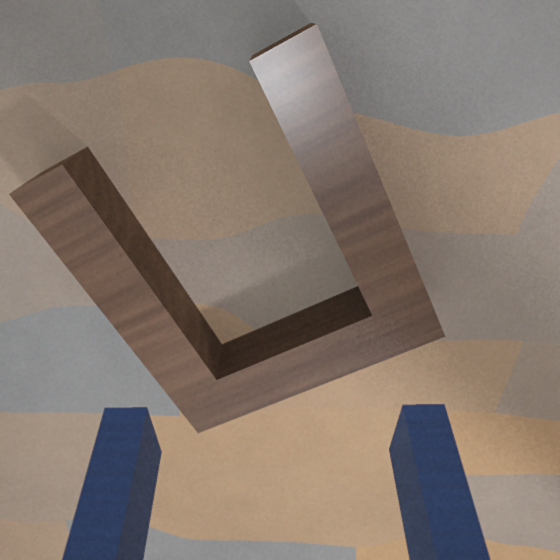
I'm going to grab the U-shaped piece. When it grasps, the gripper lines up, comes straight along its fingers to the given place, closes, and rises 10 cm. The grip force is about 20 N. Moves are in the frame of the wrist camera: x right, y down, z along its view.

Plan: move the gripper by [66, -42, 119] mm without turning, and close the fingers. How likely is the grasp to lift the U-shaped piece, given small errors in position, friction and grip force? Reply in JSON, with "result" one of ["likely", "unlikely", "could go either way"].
{"result": "unlikely"}

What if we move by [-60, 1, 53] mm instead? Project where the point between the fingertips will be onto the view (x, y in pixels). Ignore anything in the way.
[104, 386]

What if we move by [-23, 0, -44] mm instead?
[124, 516]
